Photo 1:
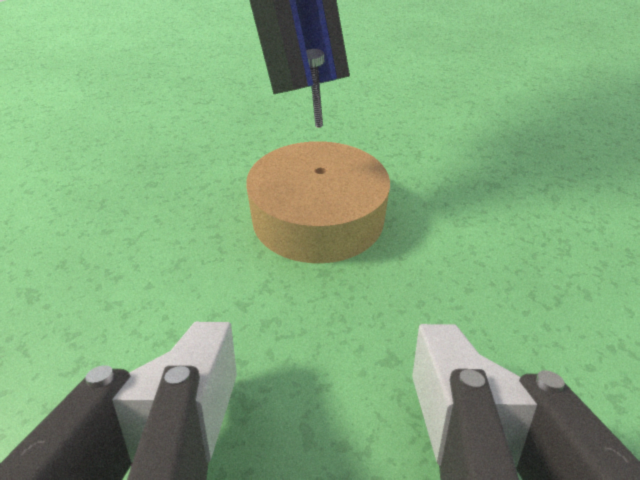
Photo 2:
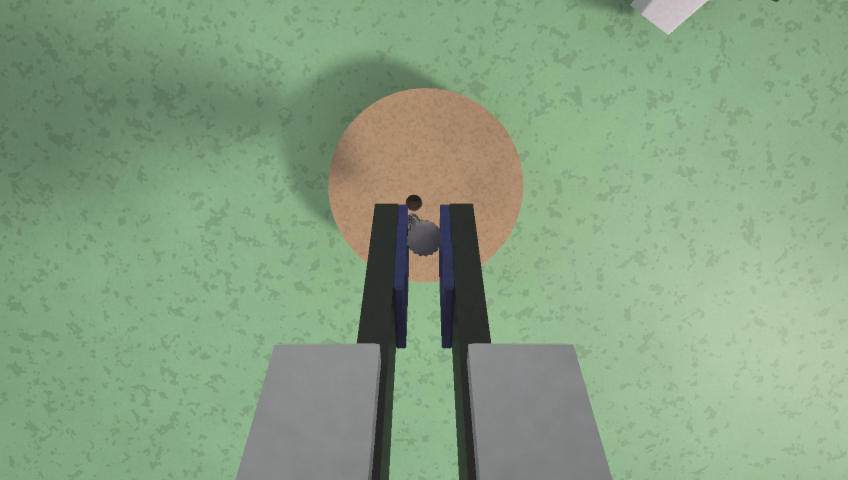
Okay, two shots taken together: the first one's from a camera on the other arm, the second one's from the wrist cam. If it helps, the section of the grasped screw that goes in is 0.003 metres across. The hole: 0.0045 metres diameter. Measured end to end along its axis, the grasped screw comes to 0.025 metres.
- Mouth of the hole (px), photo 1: [320, 170]
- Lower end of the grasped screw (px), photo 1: [319, 125]
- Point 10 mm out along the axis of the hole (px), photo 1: [320, 147]
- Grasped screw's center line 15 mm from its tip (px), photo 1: [315, 85]
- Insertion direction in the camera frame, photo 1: [-0.01, 0.71, 0.70]
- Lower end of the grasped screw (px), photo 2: [412, 219]
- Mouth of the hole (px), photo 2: [413, 202]
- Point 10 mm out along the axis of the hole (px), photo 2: [412, 209]
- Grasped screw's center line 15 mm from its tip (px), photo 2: [419, 230]
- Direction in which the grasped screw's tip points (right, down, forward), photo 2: [-0.12, -0.20, 0.97]
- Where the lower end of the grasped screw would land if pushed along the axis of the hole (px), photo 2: [413, 206]
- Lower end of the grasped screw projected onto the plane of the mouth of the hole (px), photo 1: [319, 169]

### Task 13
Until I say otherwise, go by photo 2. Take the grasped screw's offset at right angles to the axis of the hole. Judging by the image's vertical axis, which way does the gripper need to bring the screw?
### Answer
Up

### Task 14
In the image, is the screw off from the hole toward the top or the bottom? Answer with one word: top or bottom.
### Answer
bottom

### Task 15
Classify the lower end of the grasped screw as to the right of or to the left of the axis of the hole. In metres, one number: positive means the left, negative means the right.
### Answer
0.000

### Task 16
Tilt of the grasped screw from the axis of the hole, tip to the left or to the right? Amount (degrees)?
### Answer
Left, 6.9°

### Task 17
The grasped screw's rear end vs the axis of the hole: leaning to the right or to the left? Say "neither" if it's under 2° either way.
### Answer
Right

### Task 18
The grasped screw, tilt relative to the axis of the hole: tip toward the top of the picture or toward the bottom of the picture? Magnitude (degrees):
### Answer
Down, 2.0°

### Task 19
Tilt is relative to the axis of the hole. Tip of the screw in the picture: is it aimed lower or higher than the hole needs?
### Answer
lower

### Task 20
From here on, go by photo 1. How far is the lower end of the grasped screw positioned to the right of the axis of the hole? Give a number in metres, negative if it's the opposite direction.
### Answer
-0.001

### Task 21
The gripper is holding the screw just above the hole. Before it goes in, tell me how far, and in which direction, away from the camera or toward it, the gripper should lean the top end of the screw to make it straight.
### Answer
5.3 degrees, away from the camera

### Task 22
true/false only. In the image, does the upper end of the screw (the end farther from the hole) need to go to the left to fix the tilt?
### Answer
false

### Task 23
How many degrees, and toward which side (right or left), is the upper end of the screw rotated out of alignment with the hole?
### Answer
4.8° to the left
